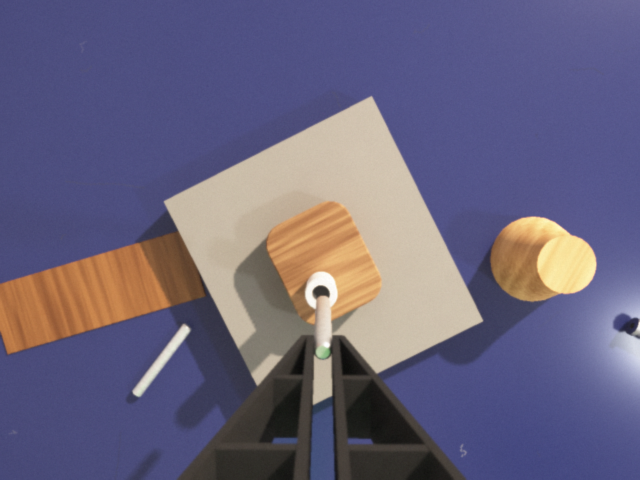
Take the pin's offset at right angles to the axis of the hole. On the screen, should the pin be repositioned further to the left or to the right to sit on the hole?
It should be repositioned further to the left.

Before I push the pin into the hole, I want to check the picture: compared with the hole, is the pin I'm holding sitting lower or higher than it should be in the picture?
lower

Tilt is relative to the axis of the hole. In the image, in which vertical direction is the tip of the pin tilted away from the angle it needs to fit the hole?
Up

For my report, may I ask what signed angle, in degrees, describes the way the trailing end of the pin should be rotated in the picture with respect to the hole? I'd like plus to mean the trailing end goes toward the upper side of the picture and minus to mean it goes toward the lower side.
+11°

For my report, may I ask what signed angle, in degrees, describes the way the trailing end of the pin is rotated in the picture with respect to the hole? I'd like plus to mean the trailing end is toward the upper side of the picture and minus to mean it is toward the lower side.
-11°
